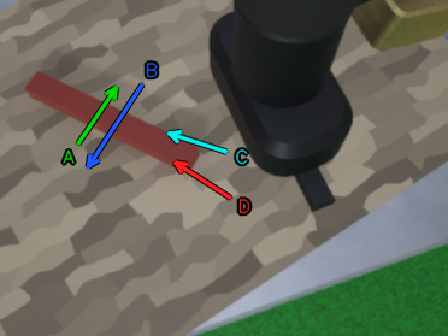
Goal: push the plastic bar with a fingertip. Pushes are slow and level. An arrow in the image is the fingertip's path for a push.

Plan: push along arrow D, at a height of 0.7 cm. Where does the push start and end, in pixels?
From (230, 197) to (175, 162)

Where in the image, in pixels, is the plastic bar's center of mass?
(111, 121)

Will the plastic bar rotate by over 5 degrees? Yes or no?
No
